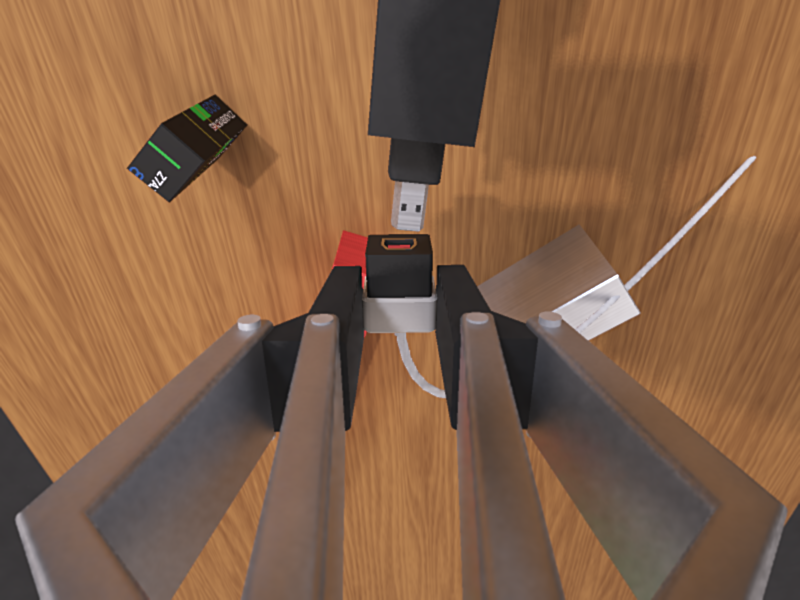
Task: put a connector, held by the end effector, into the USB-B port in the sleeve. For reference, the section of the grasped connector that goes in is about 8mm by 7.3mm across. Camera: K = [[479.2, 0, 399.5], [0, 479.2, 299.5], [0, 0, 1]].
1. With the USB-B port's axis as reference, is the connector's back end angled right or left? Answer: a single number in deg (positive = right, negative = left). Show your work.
Tip at [407, 227]
10 mm back along its center line: [411, 187]
If it were straight, that would be at [407, 187]
The difference has a component of 4.8 px right
At about 4.08 px/mm, that's 4.8 / 4.08 = 1.2 mm
Its back end leans asin(1.2 / 10) = 7° that way, so its tip points left
Final answer: 7
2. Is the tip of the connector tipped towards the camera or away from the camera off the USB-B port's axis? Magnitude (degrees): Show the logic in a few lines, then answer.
If it were straight, the connector would be seen about 73° from end-on
It's seen about 76° from end-on
Its back end leans 76 - 73 = 3° away from the camera, so its tip points towards the camera
Final answer: towards, 3 degrees
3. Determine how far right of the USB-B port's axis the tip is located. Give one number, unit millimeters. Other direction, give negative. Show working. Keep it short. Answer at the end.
Tip at [407, 227], USB-B port at [399, 243]
Gap along the axis ≈ 9.6 mm
Pushed straight in, it lands at [407, 262]
Its miss has a component of 8.1 px right
Scale that way ≈ 3.62 px/mm
Offset = 8.1 / 3.62 = 2.2 mm
Final answer: 2.2
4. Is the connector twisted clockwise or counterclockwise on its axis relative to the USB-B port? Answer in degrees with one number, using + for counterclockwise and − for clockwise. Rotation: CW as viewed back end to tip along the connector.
3
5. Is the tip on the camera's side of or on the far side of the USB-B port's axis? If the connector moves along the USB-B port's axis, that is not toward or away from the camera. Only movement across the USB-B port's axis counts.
camera's side
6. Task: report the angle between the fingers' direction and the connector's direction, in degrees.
0 degrees
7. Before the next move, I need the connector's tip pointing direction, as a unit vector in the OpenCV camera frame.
[-0.11, 0.91, 0.39]
